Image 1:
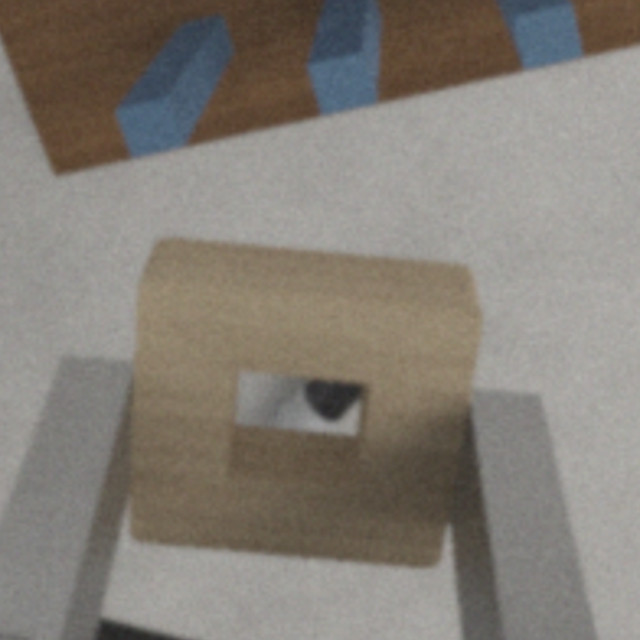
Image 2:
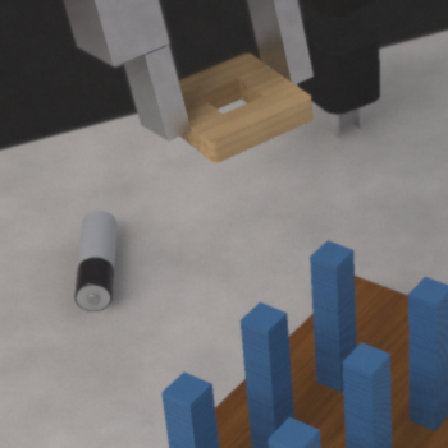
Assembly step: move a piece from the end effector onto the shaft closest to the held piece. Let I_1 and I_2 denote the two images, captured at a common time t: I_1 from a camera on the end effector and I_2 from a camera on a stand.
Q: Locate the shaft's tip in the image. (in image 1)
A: (342,84)
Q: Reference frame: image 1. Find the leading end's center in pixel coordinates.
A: (301,380)
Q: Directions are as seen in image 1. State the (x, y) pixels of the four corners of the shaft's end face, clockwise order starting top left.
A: (307,65), (362,52), (376,104), (322,116)
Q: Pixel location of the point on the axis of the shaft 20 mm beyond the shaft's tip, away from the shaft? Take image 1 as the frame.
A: (335,126)
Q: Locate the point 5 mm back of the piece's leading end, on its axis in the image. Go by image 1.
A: (298,411)
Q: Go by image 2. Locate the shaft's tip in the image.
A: (263,316)
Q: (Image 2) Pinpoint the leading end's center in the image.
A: (233,117)
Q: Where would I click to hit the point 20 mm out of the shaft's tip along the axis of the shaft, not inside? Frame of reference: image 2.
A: (260,269)
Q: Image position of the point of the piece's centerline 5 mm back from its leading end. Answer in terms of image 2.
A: (231,103)
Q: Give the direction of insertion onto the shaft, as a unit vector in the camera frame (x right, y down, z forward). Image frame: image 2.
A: [-0.03, 0.81, 0.58]
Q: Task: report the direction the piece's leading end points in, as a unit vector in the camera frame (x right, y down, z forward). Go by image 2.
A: [0.02, 0.80, 0.60]
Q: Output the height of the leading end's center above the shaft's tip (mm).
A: 74 mm
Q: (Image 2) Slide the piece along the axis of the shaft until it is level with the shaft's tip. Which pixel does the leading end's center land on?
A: (249,304)
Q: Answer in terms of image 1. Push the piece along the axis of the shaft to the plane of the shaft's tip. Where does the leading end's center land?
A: (338,123)
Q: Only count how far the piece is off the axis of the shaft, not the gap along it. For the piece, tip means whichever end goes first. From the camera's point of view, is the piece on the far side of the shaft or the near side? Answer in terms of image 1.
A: The far side
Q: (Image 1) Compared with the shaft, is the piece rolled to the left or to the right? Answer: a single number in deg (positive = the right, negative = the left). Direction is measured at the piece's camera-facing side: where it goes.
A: 21
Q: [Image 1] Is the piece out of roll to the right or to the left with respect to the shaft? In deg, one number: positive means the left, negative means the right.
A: -21
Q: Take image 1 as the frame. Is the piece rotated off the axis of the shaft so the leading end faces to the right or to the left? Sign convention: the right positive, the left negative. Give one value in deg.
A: -3
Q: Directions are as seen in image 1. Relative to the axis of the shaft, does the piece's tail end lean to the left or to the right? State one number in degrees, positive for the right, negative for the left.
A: 3
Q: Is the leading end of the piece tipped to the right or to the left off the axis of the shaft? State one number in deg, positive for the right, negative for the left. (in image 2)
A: 3
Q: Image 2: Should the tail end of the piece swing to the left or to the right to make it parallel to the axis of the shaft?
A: right
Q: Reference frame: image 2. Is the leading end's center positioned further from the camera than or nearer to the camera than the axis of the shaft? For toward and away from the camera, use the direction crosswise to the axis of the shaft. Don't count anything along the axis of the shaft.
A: further
